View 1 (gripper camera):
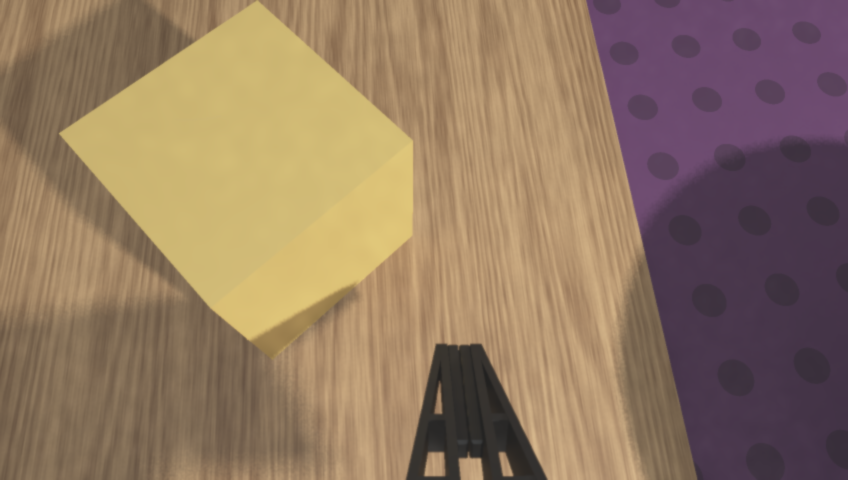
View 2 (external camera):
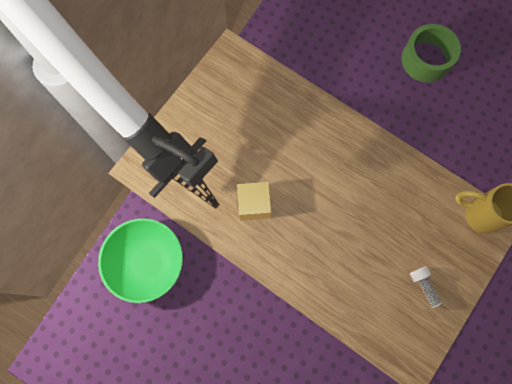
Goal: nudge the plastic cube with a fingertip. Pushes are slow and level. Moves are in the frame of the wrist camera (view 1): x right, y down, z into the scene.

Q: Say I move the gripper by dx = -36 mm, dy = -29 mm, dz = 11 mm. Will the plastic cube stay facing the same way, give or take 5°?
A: Yes.

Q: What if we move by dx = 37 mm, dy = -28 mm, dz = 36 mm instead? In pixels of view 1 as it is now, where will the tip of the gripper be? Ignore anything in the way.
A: (581, 226)

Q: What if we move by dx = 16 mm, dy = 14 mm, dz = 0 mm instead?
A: (530, 415)

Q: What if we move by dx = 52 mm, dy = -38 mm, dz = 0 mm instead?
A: (695, 178)

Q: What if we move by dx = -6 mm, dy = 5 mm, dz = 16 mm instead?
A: (430, 359)

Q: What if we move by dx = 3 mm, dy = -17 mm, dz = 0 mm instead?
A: (472, 275)
